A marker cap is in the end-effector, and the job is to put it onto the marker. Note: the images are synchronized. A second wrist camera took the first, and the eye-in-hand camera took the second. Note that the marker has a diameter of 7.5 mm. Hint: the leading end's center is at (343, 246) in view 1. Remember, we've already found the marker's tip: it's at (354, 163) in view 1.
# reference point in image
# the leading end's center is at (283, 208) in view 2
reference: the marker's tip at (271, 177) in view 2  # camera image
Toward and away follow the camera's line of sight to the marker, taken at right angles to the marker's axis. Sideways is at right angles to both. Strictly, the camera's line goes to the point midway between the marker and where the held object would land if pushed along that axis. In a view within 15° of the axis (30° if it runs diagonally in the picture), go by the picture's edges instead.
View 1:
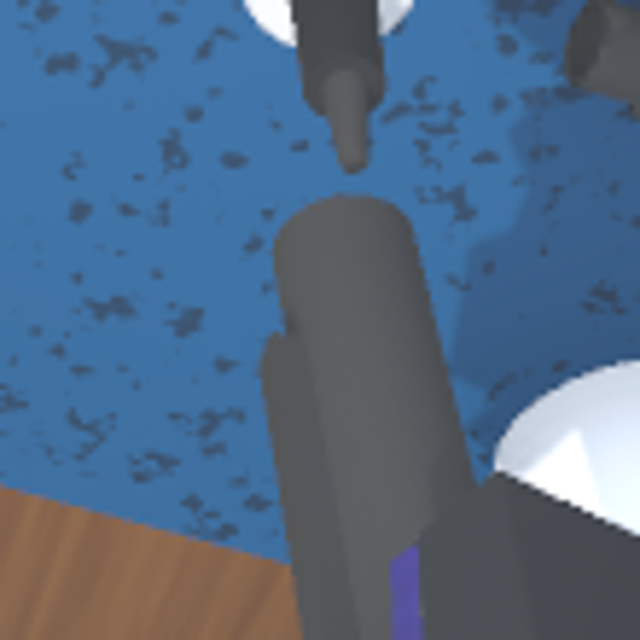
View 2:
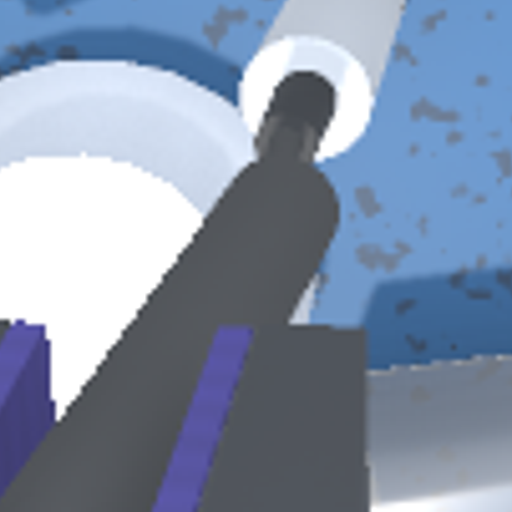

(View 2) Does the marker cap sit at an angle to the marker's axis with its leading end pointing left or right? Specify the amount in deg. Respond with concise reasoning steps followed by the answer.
Leading end at (283, 208)
30 mm back along its center line: (179, 377)
If it were straight, that would be at (211, 386)
The difference has a component of 32.8 px left
At about 13.54 px/mm, that's 32.8 / 13.54 = 2.4 mm
Its tail end leans asin(2.4 / 30) = 5° that way, so its leading end points right
Answer: right, 5°
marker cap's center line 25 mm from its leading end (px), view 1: (398, 507)
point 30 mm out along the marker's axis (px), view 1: (393, 483)
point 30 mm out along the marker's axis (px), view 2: (200, 337)
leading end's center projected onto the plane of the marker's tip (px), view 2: (295, 178)
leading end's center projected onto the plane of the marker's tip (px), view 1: (335, 182)
